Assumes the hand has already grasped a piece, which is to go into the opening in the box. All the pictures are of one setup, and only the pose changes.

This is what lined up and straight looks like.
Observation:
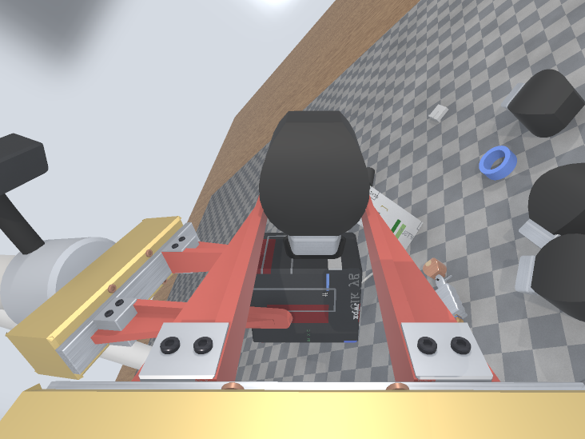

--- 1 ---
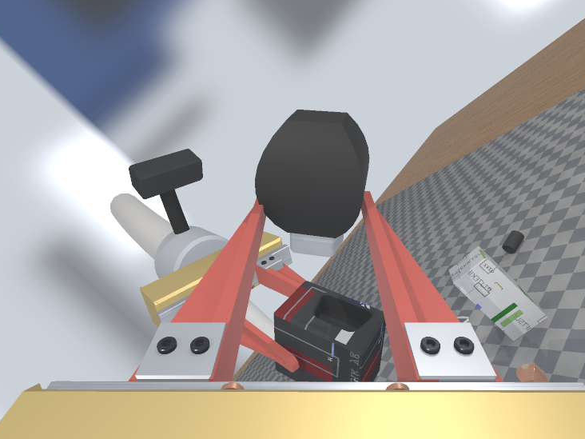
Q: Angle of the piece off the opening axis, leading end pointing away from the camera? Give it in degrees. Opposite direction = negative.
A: 0
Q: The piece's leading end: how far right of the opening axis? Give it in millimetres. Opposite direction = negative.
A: -15.8

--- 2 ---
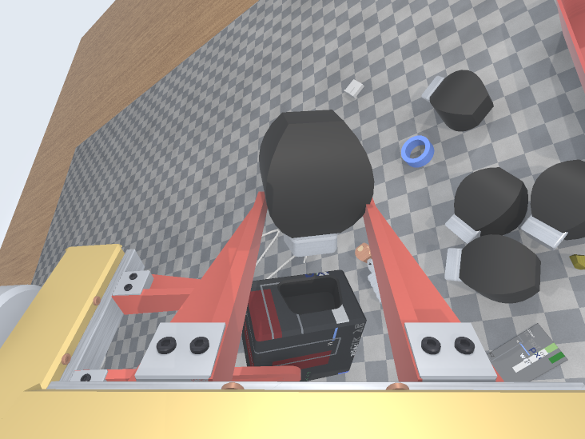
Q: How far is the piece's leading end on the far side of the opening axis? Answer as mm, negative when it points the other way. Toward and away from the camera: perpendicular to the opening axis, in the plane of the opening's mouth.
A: 14.9
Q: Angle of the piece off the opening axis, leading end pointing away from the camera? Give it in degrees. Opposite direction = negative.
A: -8
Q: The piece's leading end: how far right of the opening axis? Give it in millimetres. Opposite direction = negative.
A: -4.6

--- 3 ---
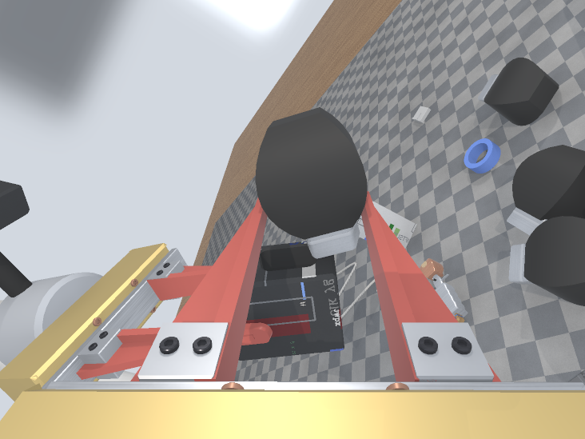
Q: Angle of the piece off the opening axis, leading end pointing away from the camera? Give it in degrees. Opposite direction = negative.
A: -5
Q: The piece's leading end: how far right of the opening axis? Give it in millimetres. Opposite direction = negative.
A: 23.4

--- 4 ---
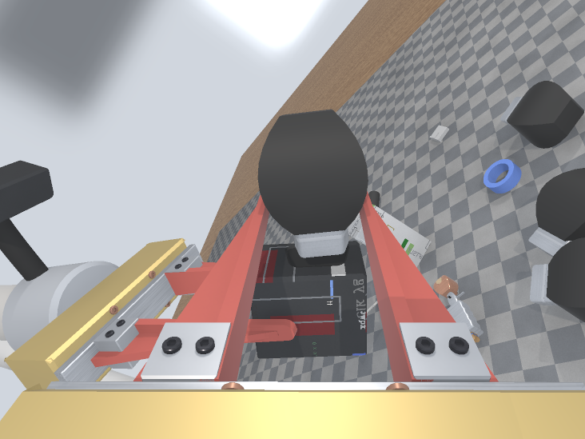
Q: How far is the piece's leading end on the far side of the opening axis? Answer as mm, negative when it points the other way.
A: -0.7
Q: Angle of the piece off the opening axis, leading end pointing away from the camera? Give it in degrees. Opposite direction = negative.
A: -7
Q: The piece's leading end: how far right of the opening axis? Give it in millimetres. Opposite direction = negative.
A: 2.7

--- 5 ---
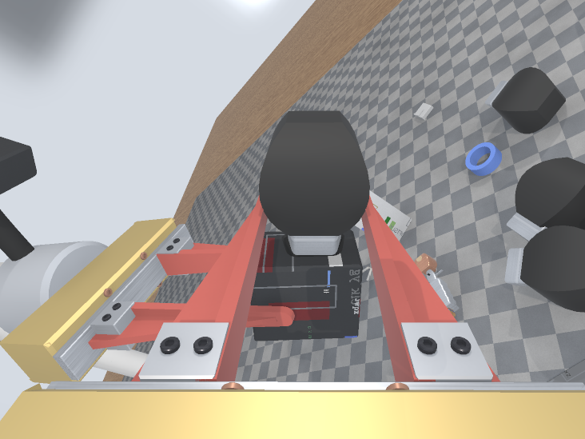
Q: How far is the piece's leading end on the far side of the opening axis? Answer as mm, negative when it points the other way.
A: -2.3
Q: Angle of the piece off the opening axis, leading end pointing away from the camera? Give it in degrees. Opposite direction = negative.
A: 0
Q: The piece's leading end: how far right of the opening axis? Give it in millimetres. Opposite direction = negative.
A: 0.4

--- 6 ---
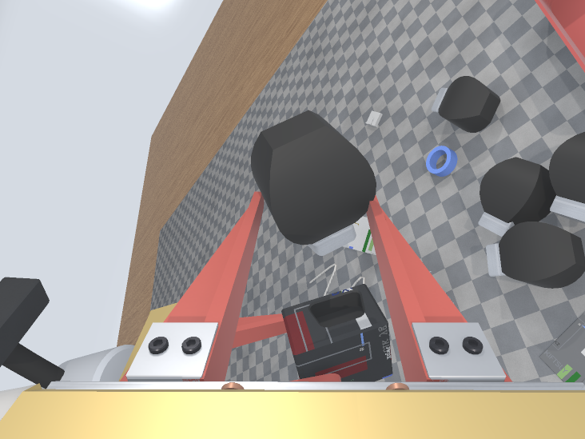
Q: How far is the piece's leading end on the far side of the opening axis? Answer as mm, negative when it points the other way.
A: 0.8
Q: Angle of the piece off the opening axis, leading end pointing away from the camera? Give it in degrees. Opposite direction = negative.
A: 8
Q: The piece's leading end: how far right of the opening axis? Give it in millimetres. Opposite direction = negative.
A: 3.3

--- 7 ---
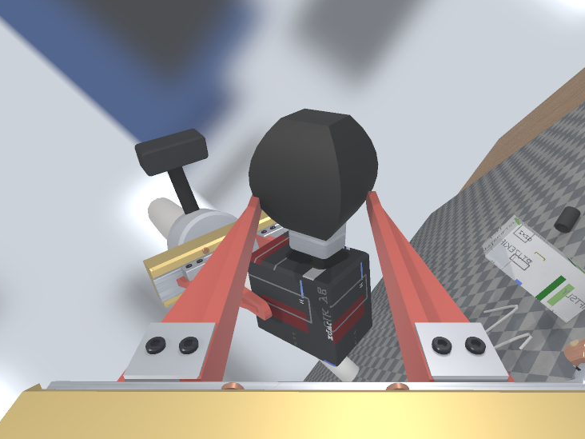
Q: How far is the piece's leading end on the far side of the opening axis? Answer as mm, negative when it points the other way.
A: 3.3
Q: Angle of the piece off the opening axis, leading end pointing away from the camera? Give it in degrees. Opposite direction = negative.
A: 5
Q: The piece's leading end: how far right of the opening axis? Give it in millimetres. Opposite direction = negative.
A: -0.5
